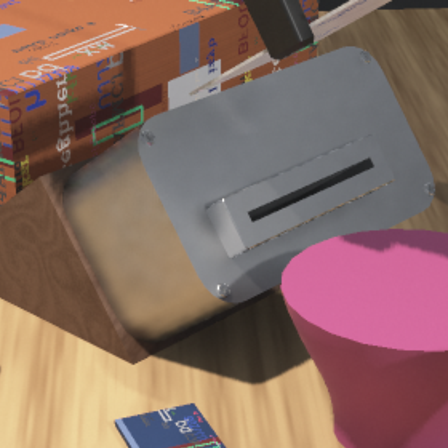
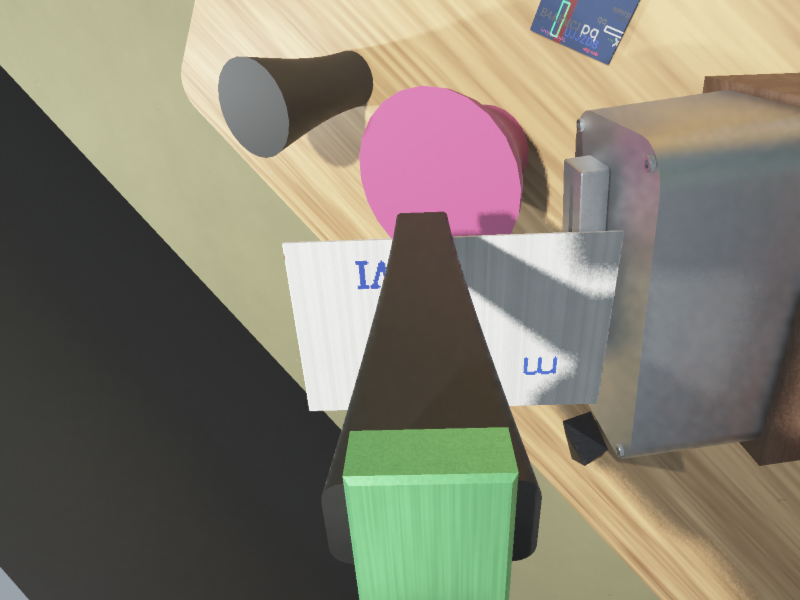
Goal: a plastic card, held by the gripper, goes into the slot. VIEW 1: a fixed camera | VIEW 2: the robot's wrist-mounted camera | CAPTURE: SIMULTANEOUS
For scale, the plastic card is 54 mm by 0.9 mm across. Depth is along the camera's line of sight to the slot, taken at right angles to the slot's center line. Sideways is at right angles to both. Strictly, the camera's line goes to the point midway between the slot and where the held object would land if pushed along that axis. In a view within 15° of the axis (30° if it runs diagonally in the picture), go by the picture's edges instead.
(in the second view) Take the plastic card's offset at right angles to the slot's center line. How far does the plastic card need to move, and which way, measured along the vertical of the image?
19.4 mm toward the top
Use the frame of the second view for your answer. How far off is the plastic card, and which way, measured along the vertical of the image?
19.4 mm toward the bottom
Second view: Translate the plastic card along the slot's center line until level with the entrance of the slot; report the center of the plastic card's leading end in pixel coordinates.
(618, 322)
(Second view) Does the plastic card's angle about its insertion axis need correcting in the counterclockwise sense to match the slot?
No.
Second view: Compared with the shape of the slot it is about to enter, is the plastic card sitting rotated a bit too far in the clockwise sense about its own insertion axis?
No
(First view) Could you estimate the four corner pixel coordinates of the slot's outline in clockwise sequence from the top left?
(247, 212), (370, 157), (374, 166), (252, 222)
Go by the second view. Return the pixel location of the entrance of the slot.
(569, 265)
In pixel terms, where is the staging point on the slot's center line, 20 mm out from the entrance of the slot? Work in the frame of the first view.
(358, 163)
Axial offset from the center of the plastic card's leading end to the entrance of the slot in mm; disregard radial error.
2.5 mm
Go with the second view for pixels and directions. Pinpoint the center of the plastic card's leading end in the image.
(609, 324)
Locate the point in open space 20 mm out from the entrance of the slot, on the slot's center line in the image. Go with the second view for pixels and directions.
(511, 273)
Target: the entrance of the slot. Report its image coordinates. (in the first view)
(313, 188)
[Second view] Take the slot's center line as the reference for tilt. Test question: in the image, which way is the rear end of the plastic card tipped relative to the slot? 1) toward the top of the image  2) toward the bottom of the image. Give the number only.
1
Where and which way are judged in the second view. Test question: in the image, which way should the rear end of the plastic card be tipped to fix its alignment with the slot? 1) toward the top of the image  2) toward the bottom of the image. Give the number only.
2
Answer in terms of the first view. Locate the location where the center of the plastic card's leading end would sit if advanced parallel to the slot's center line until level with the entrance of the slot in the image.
(251, 69)
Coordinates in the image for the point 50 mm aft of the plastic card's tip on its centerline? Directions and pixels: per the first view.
(365, 4)
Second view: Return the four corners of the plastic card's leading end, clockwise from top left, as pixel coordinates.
(622, 235), (623, 236), (598, 399), (597, 398)
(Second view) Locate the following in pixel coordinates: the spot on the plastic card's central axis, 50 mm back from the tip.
(426, 329)
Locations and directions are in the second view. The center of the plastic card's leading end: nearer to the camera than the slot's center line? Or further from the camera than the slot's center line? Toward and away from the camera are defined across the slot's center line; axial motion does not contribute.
Nearer
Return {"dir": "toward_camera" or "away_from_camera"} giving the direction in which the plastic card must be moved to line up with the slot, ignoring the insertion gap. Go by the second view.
{"dir": "away_from_camera"}
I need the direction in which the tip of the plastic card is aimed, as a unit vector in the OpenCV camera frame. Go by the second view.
[1.00, -0.03, -0.03]
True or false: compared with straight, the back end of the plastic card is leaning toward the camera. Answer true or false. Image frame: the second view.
false
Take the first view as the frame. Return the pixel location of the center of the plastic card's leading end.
(256, 65)
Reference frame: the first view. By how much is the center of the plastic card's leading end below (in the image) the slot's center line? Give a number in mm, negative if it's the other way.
-39.4
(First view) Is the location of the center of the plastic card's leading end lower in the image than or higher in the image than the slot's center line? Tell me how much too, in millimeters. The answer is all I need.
Higher, 39.4 mm
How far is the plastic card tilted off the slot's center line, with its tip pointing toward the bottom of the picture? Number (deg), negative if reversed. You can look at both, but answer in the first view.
-4
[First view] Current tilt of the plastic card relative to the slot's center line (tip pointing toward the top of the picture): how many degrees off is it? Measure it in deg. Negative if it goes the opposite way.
4
